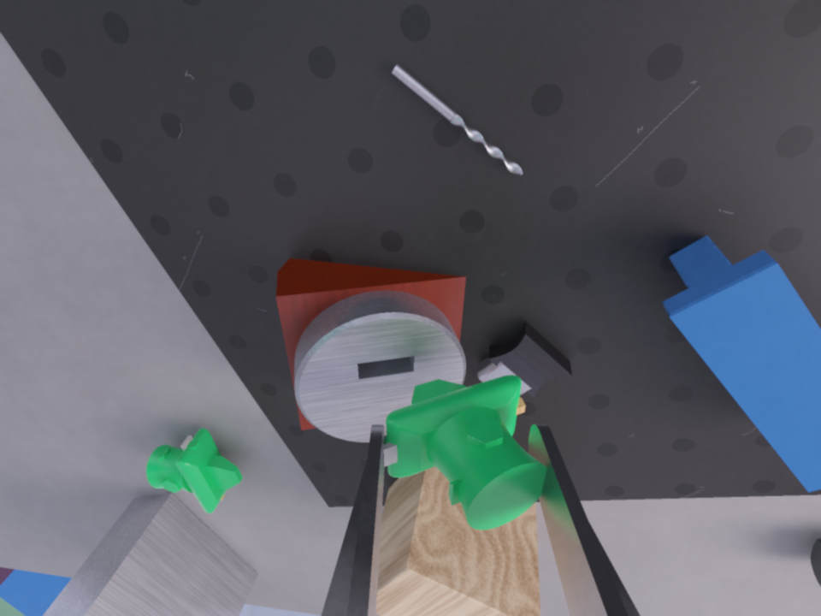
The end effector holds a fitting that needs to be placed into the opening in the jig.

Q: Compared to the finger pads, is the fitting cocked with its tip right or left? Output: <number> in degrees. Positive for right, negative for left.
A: -24.5
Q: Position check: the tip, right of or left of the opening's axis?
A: Right
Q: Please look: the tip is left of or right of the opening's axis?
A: Right
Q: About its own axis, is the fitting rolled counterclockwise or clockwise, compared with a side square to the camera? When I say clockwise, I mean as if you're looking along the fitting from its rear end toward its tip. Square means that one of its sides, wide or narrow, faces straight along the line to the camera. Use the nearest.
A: Clockwise
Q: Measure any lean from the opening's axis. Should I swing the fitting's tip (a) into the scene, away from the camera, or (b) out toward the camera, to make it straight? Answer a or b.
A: b
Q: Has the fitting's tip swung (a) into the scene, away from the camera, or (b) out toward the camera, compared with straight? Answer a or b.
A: a
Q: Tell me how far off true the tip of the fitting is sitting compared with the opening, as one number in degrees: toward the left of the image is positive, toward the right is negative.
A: 12.7°
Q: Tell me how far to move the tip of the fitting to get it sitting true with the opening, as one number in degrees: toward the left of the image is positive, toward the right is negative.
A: -12.7°
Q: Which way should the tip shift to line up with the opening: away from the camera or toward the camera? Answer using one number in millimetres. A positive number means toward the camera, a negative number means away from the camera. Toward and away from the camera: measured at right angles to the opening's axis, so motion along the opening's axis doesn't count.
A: 7.3
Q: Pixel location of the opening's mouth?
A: (386,367)
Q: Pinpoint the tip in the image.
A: (426,386)
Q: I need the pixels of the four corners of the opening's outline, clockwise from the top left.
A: (357,363), (414,355), (413,371), (358,379)
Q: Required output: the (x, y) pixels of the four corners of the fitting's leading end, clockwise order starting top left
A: (414,386), (438,379), (437,386), (414,393)
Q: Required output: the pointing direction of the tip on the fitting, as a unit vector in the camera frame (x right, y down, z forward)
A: [-0.41, -0.45, 0.79]
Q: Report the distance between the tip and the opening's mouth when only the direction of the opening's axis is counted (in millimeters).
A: 9.6 mm
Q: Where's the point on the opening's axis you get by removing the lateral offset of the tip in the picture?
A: (390,383)
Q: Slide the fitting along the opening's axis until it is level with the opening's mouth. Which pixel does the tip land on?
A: (421,370)
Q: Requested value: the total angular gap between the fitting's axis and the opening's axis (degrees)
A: 12.8 degrees
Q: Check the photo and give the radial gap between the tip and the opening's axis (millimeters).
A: 15.2 mm
